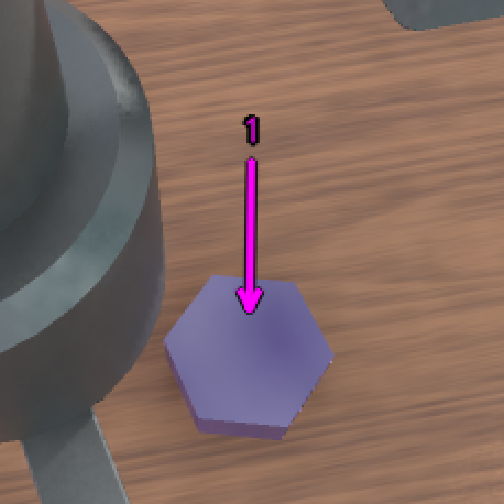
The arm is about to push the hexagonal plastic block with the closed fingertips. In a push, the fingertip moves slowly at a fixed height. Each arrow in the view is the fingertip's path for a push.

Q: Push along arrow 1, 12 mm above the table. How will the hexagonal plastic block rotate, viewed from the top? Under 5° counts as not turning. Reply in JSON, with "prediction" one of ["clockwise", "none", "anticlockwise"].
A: {"prediction": "none"}
